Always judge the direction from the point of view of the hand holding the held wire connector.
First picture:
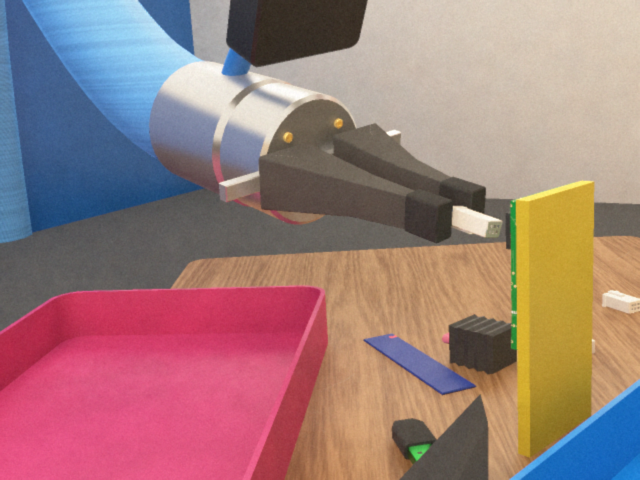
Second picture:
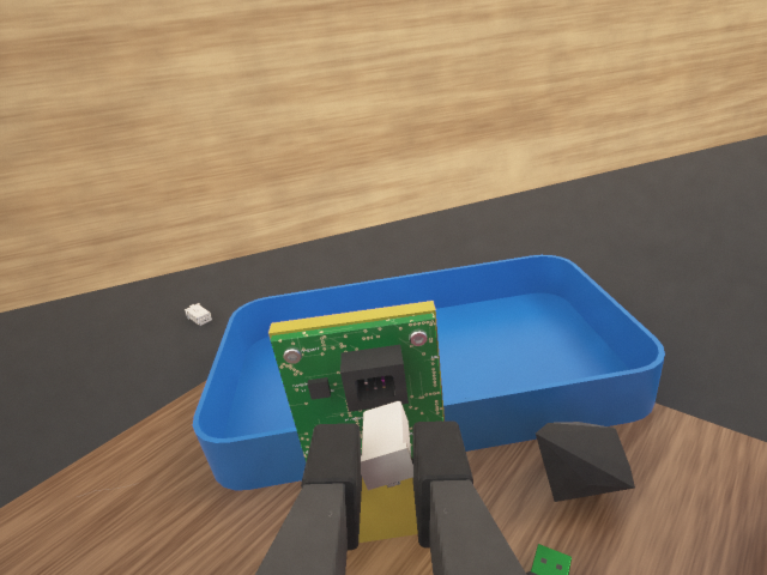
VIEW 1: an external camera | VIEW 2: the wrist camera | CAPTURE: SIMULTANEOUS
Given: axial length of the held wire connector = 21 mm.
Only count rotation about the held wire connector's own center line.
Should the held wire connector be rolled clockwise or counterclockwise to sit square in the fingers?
Clockwise

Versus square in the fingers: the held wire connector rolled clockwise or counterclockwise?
Counterclockwise
